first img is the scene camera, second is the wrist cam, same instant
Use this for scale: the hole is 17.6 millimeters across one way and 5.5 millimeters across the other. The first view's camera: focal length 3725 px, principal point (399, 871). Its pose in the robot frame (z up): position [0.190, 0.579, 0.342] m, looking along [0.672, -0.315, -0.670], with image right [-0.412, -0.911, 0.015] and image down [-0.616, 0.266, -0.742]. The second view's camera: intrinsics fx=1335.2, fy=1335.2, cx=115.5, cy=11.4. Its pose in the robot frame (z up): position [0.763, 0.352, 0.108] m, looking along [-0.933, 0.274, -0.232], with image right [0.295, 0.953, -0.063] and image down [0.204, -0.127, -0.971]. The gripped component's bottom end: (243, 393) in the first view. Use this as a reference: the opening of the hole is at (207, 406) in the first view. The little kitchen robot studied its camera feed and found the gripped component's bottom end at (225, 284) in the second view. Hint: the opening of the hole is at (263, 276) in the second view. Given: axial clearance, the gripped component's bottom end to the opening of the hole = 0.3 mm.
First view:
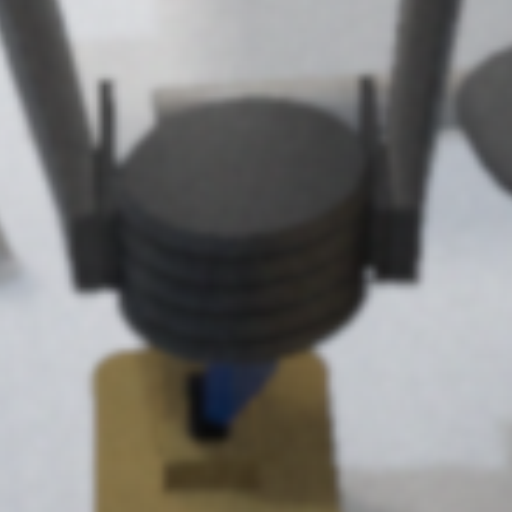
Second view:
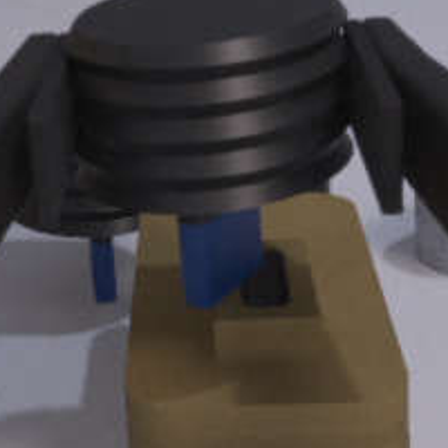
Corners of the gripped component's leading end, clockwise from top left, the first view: (255, 363), (279, 371), (230, 424), (206, 416)
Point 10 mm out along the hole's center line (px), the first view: (206, 348)
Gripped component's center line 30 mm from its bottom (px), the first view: (244, 216)
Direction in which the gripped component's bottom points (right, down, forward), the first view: [-0.04, 0.74, 0.67]
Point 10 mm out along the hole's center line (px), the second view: (260, 208)
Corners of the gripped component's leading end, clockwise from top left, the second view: (184, 305), (239, 259), (263, 264), (209, 310)
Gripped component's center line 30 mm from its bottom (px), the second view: (210, 71)
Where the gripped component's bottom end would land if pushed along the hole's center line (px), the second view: (225, 285)
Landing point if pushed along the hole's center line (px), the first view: (243, 395)
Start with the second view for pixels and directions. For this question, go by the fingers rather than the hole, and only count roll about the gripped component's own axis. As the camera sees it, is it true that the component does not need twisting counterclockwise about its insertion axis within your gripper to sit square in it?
No
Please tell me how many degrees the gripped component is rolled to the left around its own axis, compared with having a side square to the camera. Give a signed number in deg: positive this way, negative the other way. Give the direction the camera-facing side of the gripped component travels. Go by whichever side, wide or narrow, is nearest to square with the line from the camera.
30
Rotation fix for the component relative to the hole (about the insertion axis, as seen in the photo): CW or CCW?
CCW
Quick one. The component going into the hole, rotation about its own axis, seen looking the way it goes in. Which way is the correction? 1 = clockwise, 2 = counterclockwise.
2
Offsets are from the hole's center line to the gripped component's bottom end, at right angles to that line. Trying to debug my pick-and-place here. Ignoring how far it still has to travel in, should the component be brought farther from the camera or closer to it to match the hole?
Farther
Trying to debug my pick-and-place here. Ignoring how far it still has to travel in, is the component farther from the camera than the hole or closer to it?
Closer
